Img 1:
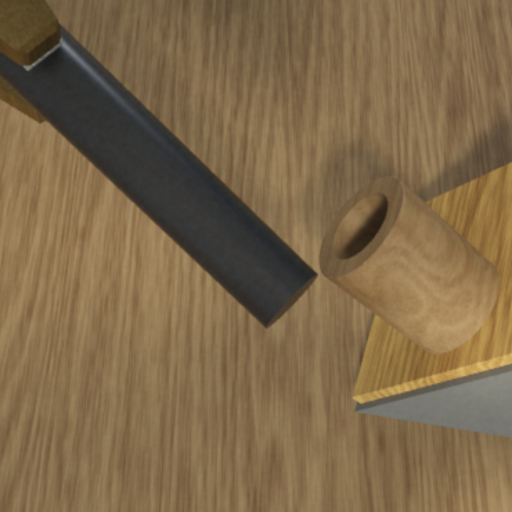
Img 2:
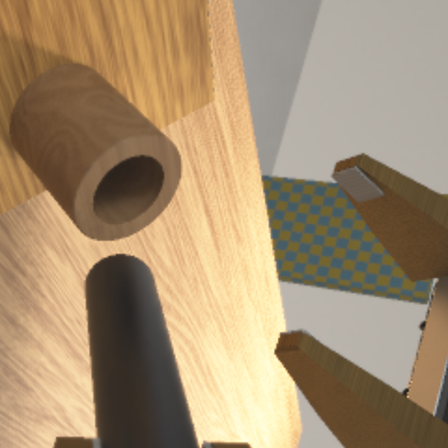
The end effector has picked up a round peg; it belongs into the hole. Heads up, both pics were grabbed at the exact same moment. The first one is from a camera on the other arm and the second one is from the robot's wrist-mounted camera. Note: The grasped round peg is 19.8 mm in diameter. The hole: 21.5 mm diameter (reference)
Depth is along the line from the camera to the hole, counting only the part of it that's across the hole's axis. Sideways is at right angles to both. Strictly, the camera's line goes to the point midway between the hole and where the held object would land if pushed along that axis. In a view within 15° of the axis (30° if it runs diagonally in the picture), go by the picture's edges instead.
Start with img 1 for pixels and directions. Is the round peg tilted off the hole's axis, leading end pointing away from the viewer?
No

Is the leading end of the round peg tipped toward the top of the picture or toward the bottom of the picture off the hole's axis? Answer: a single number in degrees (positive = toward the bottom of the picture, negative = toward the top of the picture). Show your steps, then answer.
Leading end at (292, 301)
50 mm back along its center line: (146, 161)
If it were straight, that would be at (123, 183)
The difference has a component of 26.2 px toward the top of the picture
At about 4.16 px/mm, that's 26.2 / 4.16 = 6.3 mm
Its tail end leans asin(6.3 / 50) = 7° that way, so its leading end points toward the bottom of the picture
Answer: 7

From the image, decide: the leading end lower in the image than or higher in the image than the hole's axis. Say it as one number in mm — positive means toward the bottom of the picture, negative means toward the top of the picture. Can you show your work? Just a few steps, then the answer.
Leading end at (292, 301), hole at (359, 226)
Gap along the axis ≈ 6.5 mm
Pushed straight in, it lands at (310, 314)
Its miss has a component of 99.8 px toward the bottom of the picture
Scale that way ≈ 3.71 px/mm
Offset = 99.8 / 3.71 = 26.9 mm
Answer: 26.9
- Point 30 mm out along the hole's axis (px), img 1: (274, 155)
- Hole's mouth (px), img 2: (128, 191)
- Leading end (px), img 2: (119, 286)
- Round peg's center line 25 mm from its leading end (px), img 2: (126, 327)
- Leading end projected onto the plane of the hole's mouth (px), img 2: (108, 272)

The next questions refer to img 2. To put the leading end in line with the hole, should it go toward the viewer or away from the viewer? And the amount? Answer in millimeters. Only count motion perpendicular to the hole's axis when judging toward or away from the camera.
20.8 mm toward

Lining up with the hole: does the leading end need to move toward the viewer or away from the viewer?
Toward
